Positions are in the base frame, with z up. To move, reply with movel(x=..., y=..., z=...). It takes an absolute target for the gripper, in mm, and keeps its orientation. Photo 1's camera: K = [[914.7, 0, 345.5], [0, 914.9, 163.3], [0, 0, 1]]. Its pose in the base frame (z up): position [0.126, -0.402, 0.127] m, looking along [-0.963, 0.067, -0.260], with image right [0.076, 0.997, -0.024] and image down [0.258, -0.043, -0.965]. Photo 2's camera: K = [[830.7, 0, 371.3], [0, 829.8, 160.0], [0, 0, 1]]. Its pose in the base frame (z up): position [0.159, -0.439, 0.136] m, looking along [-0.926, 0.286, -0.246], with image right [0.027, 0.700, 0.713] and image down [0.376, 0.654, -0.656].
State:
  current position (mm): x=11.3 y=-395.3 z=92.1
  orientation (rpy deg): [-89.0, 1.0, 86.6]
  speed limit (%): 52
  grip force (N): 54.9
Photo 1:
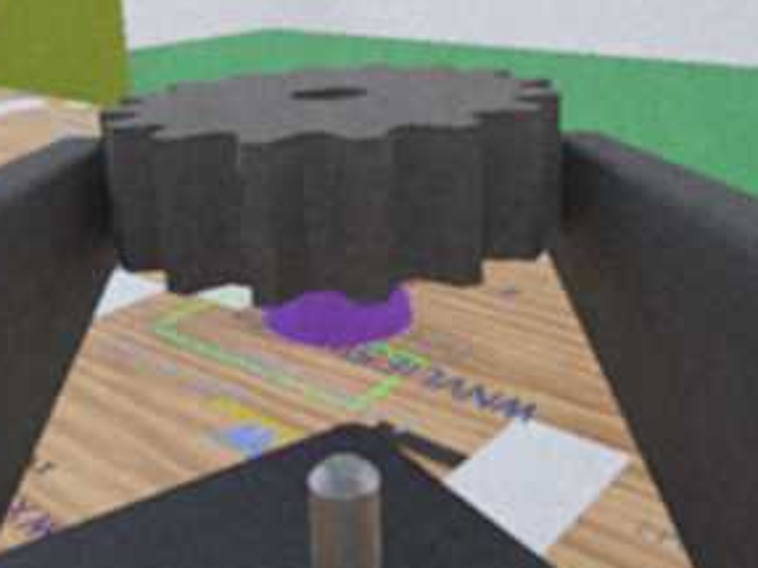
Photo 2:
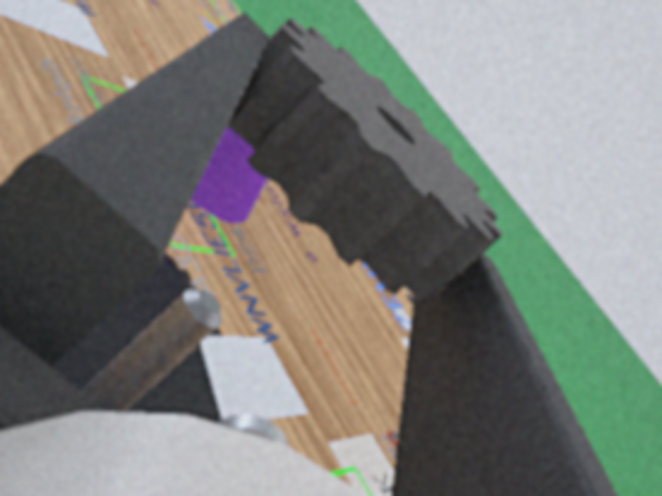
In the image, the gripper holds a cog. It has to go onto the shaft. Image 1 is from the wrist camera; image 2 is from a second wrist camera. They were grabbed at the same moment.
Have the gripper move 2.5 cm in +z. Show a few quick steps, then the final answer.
Now at x=11.3 y=-395.3 z=92.1
Move by x=0.0 y=0.0 z=25.0
x: 11.3 + 0.0 = 11.3
y: -395.3 + 0.0 = -395.3
z: 92.1 + 25.0 = 117.1
So: movel(x=11.3, y=-395.3, z=117.1)
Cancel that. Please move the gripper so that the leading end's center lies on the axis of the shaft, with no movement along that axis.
movel(x=11.2, y=-395.3, z=92.1)
